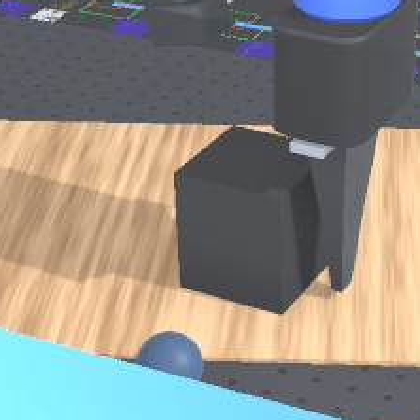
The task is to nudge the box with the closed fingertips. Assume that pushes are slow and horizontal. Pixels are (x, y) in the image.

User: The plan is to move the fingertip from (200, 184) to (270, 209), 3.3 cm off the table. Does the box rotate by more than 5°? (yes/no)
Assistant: yes
